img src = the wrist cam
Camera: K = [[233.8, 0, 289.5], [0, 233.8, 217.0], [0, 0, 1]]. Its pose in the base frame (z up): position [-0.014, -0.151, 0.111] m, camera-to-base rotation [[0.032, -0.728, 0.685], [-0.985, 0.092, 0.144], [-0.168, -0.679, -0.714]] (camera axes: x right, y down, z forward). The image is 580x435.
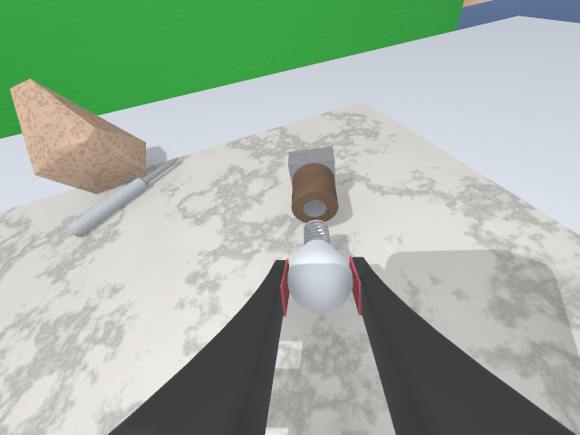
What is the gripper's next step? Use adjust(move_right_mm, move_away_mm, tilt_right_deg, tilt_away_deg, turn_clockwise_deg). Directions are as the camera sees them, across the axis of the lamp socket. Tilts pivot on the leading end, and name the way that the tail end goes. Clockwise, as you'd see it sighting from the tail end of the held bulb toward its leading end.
adjust(0.0, 3.4, -1, -1, 0)
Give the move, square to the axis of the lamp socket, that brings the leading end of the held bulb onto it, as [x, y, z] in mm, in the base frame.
[0.0, 0.1, -3.4]
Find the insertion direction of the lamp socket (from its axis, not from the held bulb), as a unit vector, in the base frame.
[1.00, 0.00, 0.00]
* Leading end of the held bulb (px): x=315, y=227
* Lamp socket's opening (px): x=314, y=208
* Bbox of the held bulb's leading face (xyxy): [303, 219, 327, 234]
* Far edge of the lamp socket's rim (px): x=315, y=216
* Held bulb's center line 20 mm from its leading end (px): x=318, y=263
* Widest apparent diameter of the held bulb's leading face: 24 px
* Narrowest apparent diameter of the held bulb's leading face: 15 px
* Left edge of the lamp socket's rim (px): x=303, y=209
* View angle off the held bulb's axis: 50°
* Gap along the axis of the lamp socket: 16.0 mm
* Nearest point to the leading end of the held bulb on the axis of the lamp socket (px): x=316, y=231
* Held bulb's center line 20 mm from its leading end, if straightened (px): x=317, y=263
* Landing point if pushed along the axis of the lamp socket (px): x=314, y=204
